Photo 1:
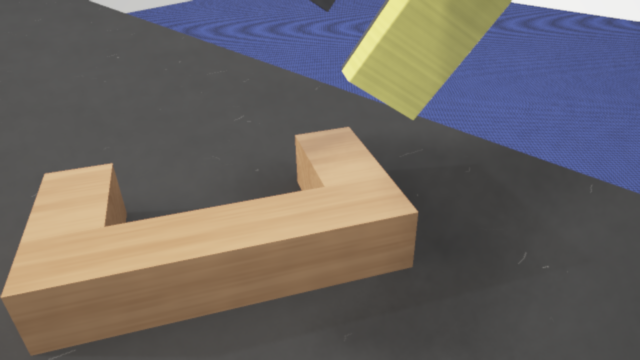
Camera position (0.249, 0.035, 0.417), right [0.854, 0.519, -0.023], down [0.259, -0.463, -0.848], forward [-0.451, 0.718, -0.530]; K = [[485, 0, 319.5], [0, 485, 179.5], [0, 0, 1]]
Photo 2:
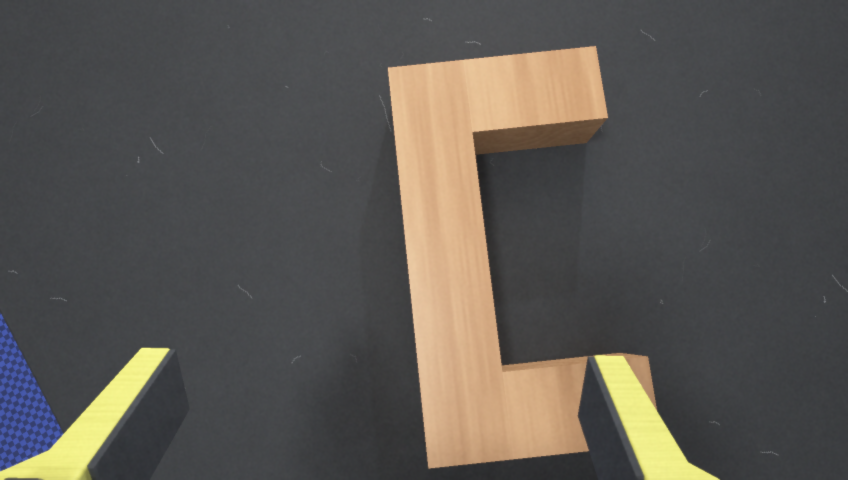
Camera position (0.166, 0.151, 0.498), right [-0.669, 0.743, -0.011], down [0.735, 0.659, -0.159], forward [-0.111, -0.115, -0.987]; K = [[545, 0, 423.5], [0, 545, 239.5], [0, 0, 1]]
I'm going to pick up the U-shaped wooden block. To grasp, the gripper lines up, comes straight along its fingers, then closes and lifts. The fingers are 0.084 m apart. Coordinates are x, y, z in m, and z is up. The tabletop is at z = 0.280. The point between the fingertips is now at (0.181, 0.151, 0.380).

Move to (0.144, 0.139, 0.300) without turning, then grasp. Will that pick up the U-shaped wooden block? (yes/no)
yes

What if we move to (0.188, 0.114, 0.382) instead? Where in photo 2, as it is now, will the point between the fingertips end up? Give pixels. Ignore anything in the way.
(233, 286)

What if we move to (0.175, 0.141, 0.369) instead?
(371, 329)
